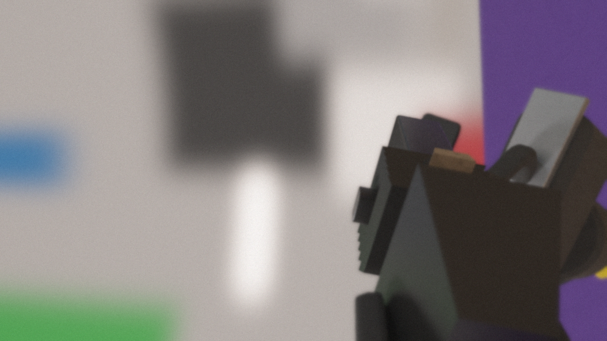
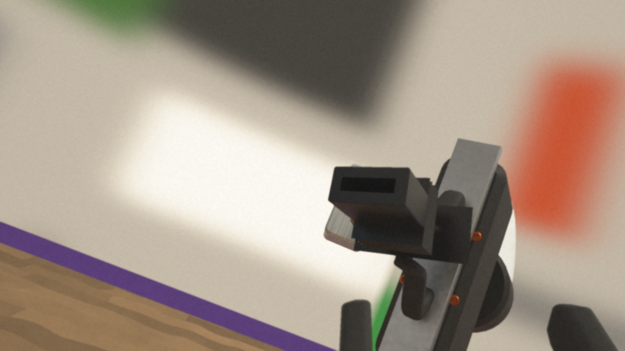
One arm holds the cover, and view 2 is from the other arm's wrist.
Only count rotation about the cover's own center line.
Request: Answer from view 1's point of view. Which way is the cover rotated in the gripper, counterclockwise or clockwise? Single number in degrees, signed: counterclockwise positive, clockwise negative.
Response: -13
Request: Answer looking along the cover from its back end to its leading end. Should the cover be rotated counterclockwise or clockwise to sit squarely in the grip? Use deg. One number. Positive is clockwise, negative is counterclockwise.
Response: -13
